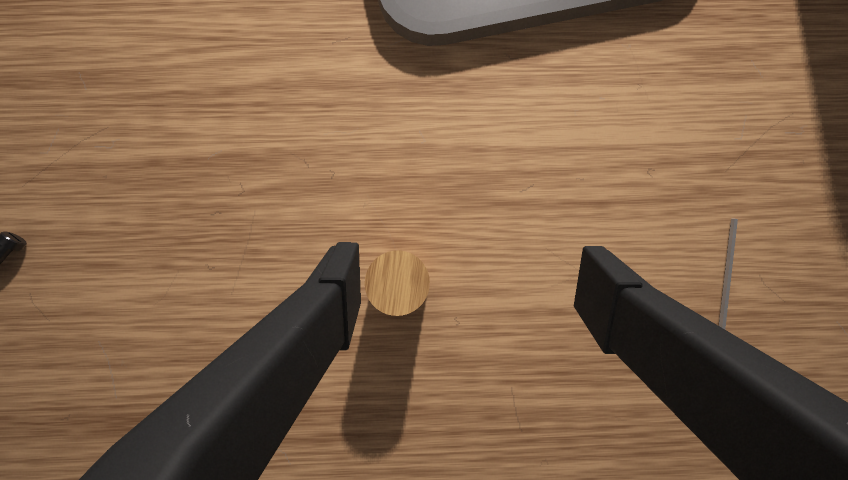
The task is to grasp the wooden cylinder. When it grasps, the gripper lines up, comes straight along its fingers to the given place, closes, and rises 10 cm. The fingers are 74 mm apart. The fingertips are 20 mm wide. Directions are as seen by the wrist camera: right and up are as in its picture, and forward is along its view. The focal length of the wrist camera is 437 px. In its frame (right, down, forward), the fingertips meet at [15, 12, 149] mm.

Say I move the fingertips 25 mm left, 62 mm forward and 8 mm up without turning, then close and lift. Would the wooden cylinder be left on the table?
No.

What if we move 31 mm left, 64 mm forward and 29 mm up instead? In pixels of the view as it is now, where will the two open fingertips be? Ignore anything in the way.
[316, 204] and [468, 207]

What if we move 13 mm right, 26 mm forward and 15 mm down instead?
[401, 306] and [586, 309]

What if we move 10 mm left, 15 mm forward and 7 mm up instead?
[339, 252] and [536, 255]

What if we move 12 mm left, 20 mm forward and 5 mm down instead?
[336, 282] and [528, 285]

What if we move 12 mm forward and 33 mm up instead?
[364, 182] and [566, 185]

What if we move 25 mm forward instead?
[369, 269] and [555, 272]

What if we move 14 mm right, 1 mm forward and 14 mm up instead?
[401, 233] and [616, 236]

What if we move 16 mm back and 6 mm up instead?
[352, 257] and [595, 261]
